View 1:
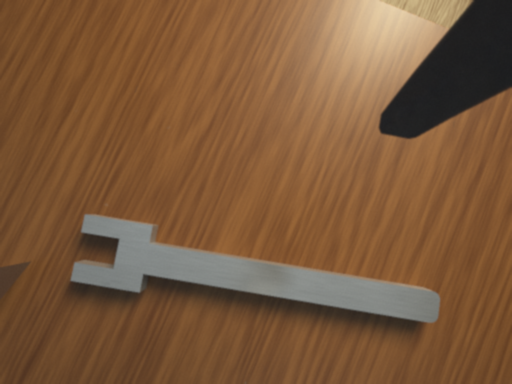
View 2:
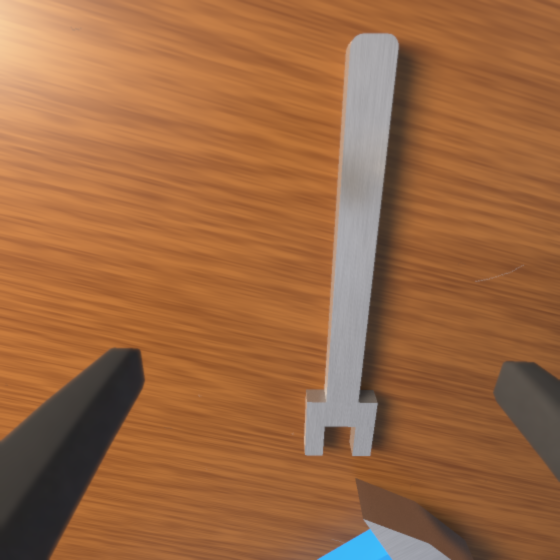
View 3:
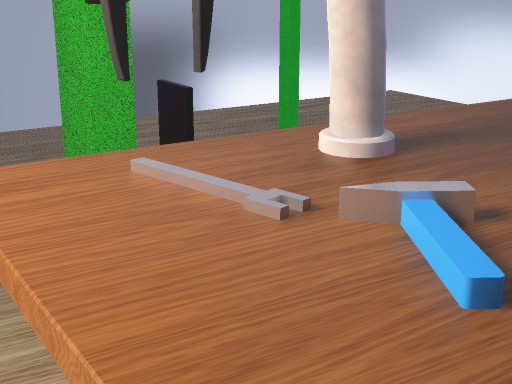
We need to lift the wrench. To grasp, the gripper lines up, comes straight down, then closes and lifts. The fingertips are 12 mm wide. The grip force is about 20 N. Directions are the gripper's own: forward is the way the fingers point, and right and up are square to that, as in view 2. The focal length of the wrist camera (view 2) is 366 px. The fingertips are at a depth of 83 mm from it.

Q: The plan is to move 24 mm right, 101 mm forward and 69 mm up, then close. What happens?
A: It swings in the fingers, since they grip too far from its center of mass.

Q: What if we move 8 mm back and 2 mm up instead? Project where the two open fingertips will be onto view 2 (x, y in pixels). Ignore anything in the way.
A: (128, 380) and (520, 393)

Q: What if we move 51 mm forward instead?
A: (193, 277) and (421, 284)

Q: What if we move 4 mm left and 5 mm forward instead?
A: (131, 353) and (468, 364)

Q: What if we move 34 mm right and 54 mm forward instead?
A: (288, 276) and (511, 284)

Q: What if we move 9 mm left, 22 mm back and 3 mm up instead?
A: (42, 429) and (515, 445)

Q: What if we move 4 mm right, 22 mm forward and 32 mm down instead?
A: (192, 407) and (447, 416)

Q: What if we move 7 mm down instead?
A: (146, 389) and (490, 401)
